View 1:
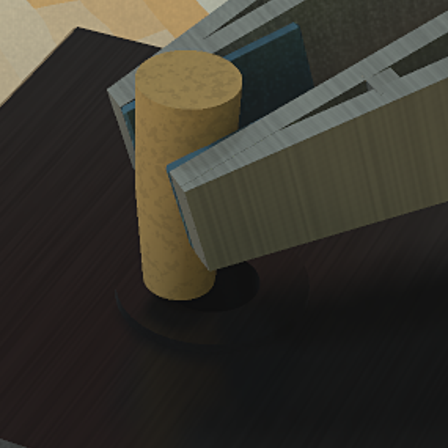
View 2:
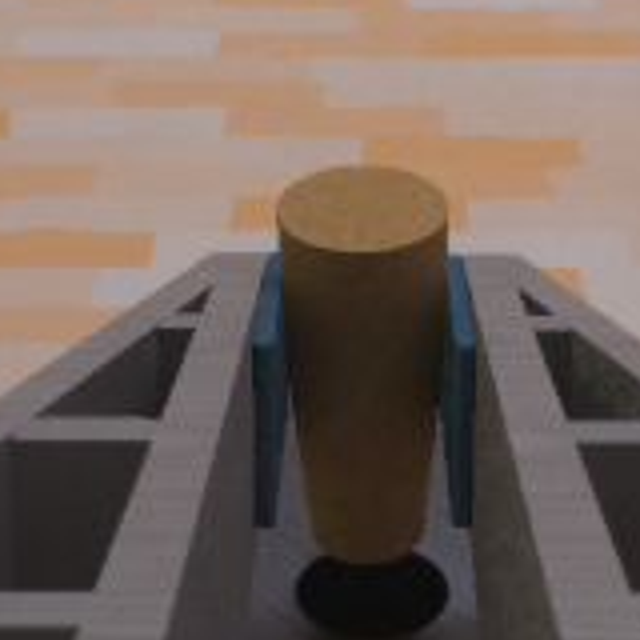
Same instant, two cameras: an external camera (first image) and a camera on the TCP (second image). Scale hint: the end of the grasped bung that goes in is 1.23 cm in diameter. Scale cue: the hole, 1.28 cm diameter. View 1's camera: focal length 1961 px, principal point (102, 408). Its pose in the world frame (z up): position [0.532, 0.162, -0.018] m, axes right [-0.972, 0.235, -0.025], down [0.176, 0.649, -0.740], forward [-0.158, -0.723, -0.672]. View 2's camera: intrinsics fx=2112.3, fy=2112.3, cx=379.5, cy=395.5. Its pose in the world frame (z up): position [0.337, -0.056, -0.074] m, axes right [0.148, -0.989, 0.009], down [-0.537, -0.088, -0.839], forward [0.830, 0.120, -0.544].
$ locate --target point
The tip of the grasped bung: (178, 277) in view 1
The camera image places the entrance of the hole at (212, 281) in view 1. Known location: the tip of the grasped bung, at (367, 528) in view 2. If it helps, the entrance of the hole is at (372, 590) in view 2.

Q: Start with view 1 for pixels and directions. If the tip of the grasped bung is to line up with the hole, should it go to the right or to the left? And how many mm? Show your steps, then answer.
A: Lower end at (178, 277), hole at (212, 281)
Gap along the axis ≈ 2.6 mm
Pushed straight in, it lands at (178, 293)
Its miss has a component of 33.1 px to the left
Scale that way ≈ 7.51 px/mm
Offset = 33.1 / 7.51 = 4.4 mm
So: 4.4 mm right
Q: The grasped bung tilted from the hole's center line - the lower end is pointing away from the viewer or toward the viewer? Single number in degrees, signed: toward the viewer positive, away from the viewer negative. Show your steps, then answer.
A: Lower end at (178, 277)
30 mm back along its center line: (188, 84)
If it were straight, that would be at (179, 84)
The difference has a component of 0.5 px toward the viewer
At about 4.53 px/mm, that's 0.5 / 4.53 = 0.1 mm
Its upper end leans asin(0.1 / 30) = 0° that way
So: 0
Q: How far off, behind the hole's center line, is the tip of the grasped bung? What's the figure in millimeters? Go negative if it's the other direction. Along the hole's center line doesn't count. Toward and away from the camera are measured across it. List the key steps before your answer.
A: View 1: lower end at (178, 277), hole at (212, 281)
View 2: lower end at (367, 528), hole at (372, 590)
Let g be the gap along the axis, d the offset away from view 1's camera, and s the offset to the right in view 1
s ≈ -4.4 mm
In view 1 it looks 0.5 mm out along the axis: 0.78 g + 0.62 d + 0.01 s = 0.5
In view 2 it looks -0.4 mm across the axis (right is positive): 0.91 d - 0.41 s = -0.4
Solving: g = 2.6 mm, d = -2.4 mm
So: -2.4
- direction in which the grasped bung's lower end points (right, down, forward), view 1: [-0.01, 0.74, 0.68]
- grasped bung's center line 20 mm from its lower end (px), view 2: (364, 327)
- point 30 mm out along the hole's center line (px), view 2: (374, 273)
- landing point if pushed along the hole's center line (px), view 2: (367, 553)
